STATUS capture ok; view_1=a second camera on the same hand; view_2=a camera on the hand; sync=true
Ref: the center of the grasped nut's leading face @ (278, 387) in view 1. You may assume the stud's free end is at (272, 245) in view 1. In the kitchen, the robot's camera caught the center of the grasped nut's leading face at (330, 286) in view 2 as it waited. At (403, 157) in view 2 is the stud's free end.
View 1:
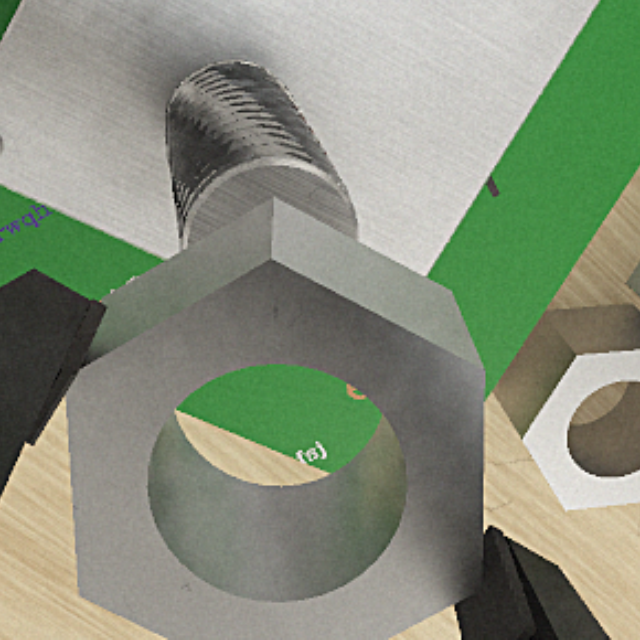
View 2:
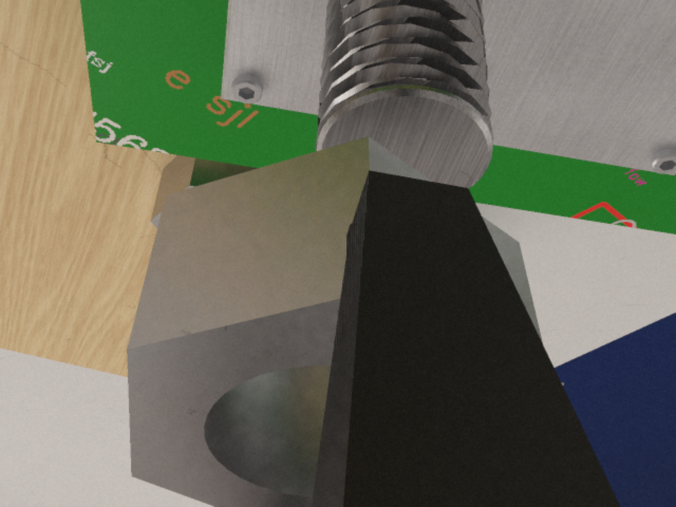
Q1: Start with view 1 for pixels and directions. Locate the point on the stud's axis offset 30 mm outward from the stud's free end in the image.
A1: (312, 366)
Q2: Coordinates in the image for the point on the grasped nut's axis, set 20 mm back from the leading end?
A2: (277, 483)
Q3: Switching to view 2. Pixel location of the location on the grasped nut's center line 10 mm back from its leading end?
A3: (329, 354)
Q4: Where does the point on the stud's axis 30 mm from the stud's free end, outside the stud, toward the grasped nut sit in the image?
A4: (403, 364)
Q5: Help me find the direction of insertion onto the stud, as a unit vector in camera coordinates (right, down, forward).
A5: [0.05, -0.82, 0.57]
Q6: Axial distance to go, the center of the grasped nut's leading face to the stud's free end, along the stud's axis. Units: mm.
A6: 19.9 mm
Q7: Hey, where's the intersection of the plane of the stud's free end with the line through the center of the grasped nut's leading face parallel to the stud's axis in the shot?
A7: (338, 159)
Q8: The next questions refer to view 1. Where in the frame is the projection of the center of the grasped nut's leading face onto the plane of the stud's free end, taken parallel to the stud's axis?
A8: (257, 305)
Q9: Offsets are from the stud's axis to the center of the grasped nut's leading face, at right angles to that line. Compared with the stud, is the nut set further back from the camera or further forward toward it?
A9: Further back
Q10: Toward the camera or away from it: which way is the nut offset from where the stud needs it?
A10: Away
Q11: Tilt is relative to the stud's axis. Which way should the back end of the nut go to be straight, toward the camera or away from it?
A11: Away from the camera, by 8°.
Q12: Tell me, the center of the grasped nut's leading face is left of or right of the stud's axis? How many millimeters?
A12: Left, 4.1 mm
